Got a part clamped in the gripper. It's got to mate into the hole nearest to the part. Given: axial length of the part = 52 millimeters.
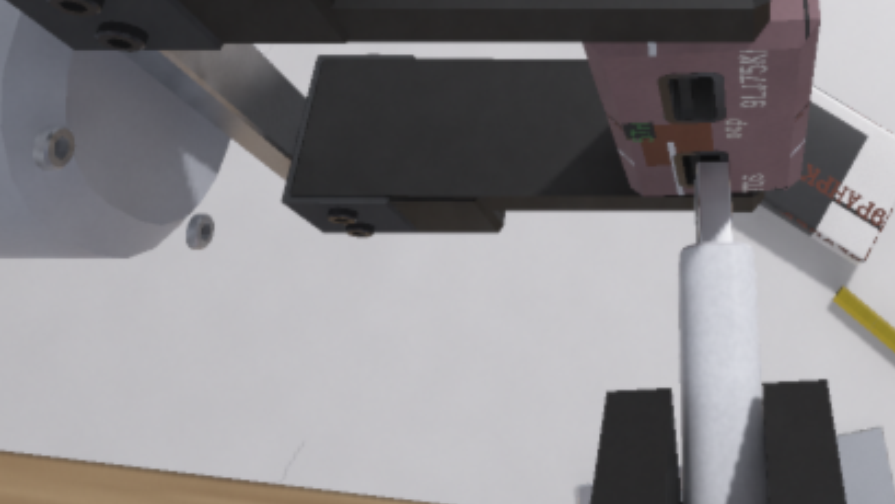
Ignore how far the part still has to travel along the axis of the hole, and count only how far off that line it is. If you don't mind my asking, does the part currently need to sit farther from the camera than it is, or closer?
closer
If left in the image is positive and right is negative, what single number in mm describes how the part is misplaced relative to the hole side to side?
-1 mm
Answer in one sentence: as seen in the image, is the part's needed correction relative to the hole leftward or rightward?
Its needed correction is leftward.
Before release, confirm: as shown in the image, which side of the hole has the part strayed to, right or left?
Right
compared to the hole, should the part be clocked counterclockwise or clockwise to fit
counterclockwise
